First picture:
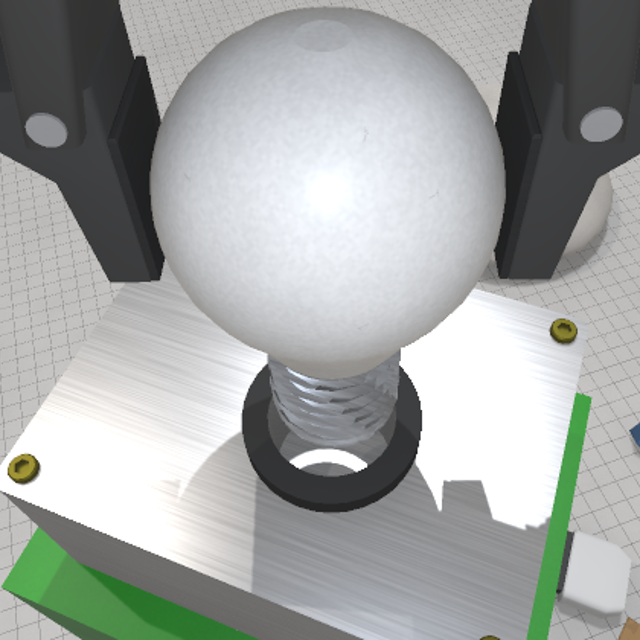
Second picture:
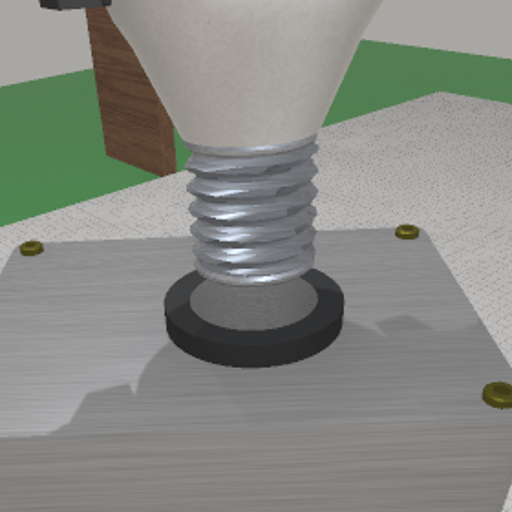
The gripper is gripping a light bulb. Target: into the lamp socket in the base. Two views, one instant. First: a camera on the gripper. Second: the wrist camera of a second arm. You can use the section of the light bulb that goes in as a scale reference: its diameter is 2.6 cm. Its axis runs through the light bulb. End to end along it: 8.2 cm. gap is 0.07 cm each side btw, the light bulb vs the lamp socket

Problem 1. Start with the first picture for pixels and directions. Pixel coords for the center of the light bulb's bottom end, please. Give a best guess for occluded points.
(335, 393)

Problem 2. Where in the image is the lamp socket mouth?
(331, 414)

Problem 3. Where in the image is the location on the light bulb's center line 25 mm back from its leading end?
(332, 320)

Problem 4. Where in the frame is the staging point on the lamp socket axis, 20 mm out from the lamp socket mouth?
(329, 367)

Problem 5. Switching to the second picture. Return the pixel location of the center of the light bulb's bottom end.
(254, 264)

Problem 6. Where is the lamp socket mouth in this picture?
(253, 297)

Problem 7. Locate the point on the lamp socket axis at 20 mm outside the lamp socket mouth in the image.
(252, 204)

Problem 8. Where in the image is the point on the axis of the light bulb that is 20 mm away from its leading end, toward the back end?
(251, 164)

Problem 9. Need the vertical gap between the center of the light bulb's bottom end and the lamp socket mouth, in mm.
7 mm

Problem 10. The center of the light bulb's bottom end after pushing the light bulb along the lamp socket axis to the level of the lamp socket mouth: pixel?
(254, 294)

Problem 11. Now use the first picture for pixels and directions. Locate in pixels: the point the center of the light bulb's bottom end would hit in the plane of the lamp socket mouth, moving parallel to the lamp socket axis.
(335, 408)

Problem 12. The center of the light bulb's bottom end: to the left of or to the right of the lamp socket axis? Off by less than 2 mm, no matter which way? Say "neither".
neither

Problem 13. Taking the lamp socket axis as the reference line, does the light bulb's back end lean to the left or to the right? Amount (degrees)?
0°

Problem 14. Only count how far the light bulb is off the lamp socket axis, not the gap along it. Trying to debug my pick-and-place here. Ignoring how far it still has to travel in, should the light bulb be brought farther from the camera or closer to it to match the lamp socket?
Closer

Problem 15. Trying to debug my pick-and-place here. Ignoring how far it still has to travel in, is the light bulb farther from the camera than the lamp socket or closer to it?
Farther

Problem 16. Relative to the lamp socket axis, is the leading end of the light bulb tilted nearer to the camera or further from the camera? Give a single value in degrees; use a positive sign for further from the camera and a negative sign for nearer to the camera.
-4

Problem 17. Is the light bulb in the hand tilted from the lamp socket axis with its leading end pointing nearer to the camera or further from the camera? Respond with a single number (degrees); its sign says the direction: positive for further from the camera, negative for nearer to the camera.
-4
